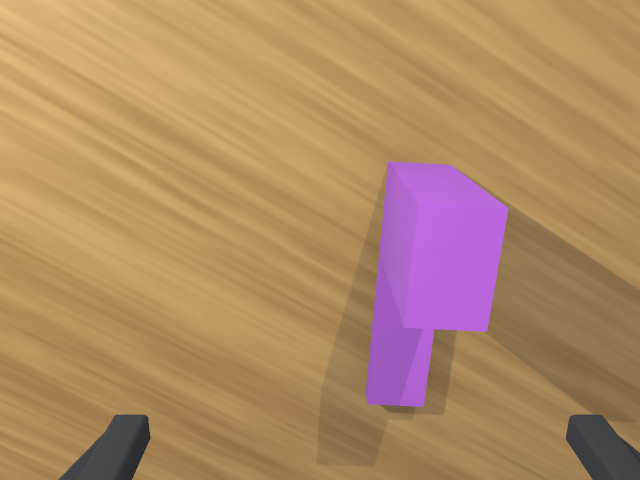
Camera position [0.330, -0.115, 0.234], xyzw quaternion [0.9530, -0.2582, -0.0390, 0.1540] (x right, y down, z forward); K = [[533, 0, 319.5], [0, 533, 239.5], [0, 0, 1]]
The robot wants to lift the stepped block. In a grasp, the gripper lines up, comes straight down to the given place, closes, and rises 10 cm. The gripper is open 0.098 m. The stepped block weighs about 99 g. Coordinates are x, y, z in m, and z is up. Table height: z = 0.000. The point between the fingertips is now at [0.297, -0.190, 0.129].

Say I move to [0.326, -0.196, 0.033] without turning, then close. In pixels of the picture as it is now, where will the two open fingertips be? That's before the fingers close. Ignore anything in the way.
[288, 251] and [532, 251]

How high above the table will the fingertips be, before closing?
0.033 m

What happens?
It's held firmly, and lifts cleanly.
